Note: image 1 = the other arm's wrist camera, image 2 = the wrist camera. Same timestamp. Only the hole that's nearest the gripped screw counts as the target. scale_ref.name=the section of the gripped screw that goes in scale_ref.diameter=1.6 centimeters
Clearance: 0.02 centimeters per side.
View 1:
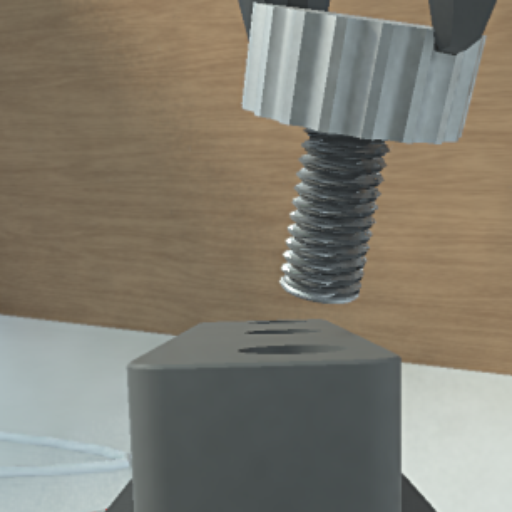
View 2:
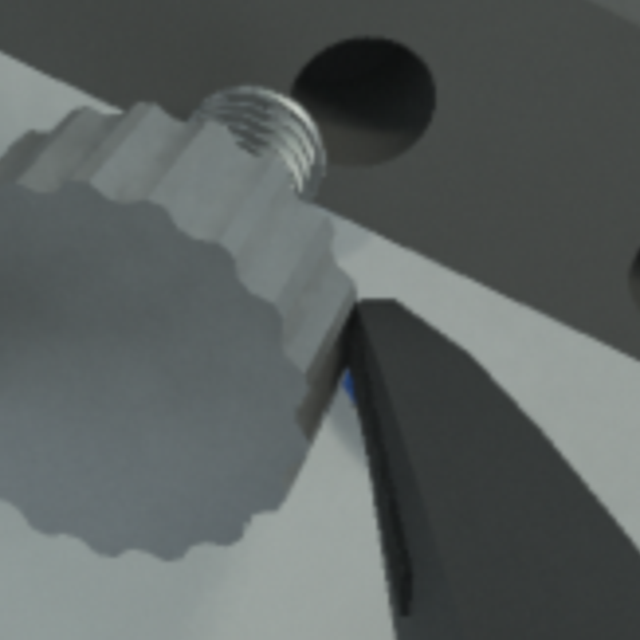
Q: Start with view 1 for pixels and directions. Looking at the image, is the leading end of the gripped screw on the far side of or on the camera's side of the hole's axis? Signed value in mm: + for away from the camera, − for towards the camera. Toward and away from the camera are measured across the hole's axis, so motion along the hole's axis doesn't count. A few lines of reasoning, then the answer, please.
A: View 1: tip at (319, 289), hole at (283, 331)
View 2: tip at (256, 149), hole at (362, 103)
Let g be the gap along the axis, d the offset away from view 1's camera, and s the offset to the right in view 1
s ≈ 7.5 mm
In view 1 it looks 7.9 mm out along the axis: 1.0 g + 0.06 d = 7.9
In view 2 it looks 1.5 mm out along the axis: 0.47 g + 0.68 d + 0.56 s = 1.5
Solving: g = 8.5 mm, d = -9.8 mm
So: -9.8

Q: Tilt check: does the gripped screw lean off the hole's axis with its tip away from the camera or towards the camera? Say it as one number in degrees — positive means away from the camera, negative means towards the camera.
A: +20

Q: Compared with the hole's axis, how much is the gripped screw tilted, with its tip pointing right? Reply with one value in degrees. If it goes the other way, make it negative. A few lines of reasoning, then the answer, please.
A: Tip at (319, 289)
30 mm back along its center line: (348, 128)
If it were straight, that would be at (317, 128)
The difference has a component of 28.8 px right
At about 5.53 px/mm, that's 28.8 / 5.53 = 5.2 mm
Its back end leans asin(5.2 / 30) = 10° that way, so its tip points left
So: -10

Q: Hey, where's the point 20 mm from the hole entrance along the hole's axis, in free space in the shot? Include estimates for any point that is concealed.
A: (281, 234)

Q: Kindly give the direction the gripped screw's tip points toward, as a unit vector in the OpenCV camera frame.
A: [-0.12, 0.87, 0.48]

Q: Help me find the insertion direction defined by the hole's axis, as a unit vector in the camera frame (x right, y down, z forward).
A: [0.03, 0.99, 0.15]

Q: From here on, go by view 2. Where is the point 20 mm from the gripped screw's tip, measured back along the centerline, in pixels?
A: (196, 234)

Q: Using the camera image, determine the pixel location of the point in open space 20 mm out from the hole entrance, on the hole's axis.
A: (388, 192)

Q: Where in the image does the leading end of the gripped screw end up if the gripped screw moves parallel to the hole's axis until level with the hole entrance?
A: (250, 113)

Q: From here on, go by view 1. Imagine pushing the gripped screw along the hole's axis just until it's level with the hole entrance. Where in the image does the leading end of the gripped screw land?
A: (320, 333)

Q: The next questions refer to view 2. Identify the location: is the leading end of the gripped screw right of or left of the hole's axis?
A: left

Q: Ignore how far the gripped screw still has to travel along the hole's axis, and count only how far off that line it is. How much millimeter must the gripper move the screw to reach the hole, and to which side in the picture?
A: 12.2 mm to the right

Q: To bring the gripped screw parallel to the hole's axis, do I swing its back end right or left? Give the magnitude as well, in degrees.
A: 21 degrees right

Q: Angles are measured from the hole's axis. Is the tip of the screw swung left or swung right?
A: It's swung right.
